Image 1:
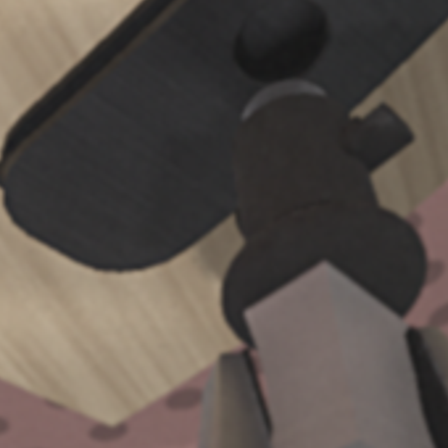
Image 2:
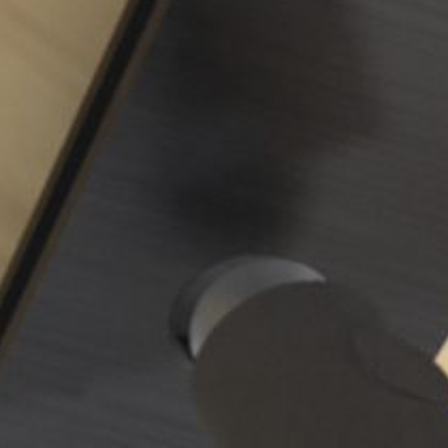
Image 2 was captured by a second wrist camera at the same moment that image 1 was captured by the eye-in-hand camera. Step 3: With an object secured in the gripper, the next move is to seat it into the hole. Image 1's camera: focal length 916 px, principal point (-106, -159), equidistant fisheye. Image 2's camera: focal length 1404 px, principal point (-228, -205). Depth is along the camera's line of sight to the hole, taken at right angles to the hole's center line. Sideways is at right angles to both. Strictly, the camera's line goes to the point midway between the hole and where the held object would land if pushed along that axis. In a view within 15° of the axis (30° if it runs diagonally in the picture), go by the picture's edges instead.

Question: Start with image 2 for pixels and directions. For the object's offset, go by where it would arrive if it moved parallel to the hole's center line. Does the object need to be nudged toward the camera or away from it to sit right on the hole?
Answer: Away from it
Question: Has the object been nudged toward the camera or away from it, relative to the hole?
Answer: Toward it
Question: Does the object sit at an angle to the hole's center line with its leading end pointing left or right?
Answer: Left
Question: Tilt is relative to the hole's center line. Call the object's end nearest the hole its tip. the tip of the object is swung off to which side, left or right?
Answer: left
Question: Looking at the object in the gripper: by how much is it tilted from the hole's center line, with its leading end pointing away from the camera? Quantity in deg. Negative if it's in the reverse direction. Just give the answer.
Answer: 0
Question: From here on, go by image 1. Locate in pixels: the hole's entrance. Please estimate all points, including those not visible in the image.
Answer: (283, 43)
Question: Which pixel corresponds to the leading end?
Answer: (286, 114)
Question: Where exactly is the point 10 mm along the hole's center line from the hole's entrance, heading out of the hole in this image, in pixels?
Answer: (306, 85)
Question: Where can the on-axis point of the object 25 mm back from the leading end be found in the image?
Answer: (316, 246)
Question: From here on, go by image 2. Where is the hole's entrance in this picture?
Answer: (254, 323)
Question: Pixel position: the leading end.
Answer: (261, 320)
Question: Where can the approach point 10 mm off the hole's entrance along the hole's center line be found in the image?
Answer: (288, 410)
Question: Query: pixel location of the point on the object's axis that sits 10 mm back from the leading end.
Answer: (317, 406)
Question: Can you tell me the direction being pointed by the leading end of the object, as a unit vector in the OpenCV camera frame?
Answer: [-0.09, -0.29, 0.95]
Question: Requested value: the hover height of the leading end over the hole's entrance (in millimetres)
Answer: 7.2
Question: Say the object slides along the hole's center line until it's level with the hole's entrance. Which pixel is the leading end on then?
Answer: (237, 262)
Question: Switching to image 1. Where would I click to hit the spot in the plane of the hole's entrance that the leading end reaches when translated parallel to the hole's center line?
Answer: (271, 84)
